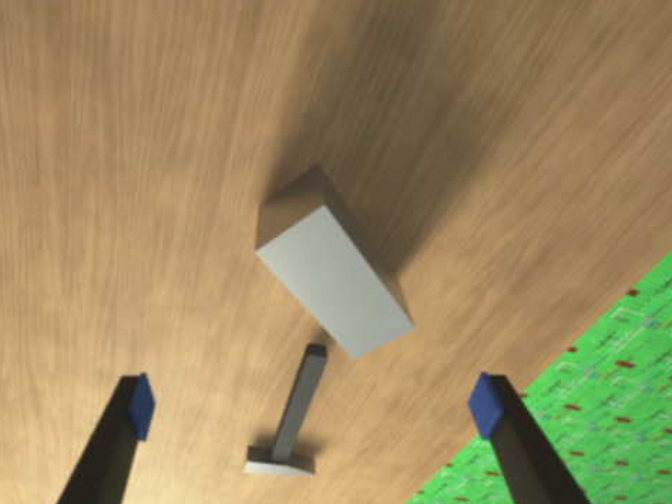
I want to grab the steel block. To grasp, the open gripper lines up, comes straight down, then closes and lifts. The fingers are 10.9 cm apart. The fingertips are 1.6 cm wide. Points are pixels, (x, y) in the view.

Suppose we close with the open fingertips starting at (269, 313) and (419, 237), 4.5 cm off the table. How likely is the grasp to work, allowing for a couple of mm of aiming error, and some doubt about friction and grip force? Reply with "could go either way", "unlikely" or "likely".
could go either way
